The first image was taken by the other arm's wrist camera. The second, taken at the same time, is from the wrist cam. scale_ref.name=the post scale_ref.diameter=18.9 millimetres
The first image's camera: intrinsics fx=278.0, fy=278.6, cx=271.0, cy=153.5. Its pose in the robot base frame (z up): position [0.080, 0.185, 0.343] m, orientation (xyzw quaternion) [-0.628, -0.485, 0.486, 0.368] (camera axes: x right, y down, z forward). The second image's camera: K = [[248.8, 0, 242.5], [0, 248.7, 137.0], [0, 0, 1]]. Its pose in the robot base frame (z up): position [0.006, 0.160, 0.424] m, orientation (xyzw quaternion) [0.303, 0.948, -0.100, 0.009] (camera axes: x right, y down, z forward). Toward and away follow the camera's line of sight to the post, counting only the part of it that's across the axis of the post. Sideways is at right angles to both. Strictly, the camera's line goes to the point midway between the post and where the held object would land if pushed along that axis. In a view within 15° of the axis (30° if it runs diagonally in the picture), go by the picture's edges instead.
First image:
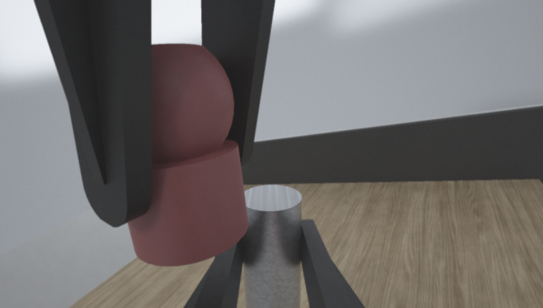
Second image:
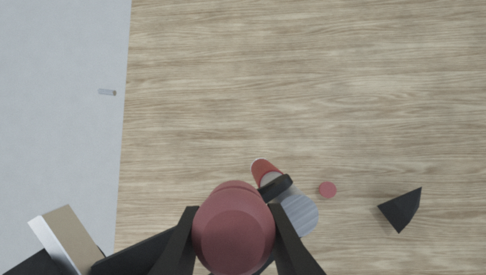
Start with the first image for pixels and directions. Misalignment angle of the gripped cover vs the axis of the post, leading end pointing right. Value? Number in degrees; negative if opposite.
+5
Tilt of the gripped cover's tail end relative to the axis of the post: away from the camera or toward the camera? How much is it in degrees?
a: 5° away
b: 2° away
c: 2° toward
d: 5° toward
b
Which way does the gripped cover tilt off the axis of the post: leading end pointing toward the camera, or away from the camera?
Toward
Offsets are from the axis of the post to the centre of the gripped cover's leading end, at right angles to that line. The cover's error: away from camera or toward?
Toward the camera.
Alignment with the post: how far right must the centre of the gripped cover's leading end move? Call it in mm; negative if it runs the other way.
+20.4
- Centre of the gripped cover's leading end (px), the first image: (194,232)
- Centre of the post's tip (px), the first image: (270,196)
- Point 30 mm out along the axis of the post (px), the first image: (268,96)
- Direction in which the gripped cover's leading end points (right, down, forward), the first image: [0.10, 0.96, 0.25]
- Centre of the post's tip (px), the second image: (297,216)
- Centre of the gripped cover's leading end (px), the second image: (234,209)
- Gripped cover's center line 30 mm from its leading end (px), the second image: (233,231)
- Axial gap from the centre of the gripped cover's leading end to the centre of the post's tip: 1.2 mm
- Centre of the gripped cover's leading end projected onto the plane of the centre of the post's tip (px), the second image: (234,208)
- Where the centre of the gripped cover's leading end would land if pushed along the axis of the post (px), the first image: (194,236)
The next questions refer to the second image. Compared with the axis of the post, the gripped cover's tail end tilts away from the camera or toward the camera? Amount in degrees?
Toward, 5°
